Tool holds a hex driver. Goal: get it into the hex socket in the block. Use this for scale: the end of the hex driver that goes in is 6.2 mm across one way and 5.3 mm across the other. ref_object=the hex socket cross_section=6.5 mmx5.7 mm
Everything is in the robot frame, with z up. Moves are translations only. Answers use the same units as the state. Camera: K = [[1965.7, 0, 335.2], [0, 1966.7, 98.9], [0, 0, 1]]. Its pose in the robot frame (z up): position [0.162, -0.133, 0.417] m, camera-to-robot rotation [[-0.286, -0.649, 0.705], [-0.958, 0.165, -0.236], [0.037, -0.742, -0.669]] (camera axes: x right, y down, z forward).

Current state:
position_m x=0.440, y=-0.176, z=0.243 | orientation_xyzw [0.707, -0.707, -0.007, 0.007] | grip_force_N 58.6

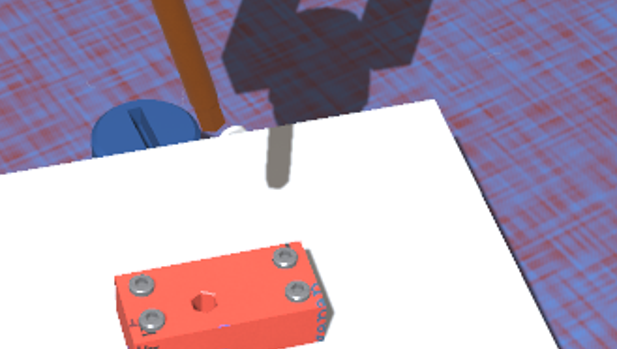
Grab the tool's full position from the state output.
x=0.440, y=-0.176, z=0.243
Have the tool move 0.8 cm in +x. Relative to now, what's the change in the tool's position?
x=0.008, y=0.000, z=0.000
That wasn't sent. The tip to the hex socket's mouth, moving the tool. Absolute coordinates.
x=0.442, y=-0.174, z=0.183
